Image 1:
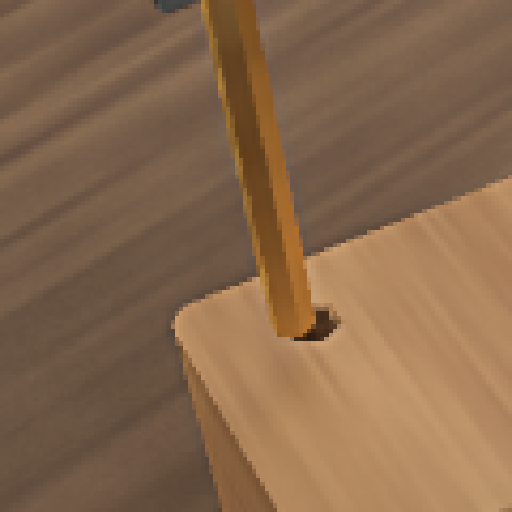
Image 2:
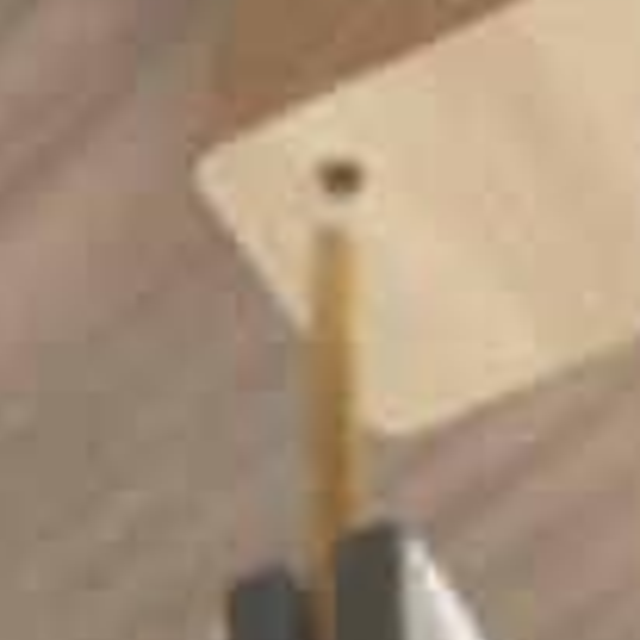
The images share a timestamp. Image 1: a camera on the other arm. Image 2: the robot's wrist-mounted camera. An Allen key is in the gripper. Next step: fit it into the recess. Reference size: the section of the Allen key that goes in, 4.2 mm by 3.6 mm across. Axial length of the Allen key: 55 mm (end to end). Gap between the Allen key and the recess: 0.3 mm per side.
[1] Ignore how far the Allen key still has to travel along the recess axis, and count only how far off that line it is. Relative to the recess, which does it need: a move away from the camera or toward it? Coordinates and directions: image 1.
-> away

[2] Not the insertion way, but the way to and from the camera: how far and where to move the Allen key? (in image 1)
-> 3.9 mm farther from the camera

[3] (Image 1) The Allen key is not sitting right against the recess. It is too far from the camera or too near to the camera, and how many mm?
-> Too near to the camera, by 3.9 mm.

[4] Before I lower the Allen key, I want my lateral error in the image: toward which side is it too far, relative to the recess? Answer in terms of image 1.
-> The left.

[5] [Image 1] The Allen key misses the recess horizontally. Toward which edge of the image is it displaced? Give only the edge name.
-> left

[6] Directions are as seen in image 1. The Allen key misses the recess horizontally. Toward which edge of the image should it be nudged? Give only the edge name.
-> right
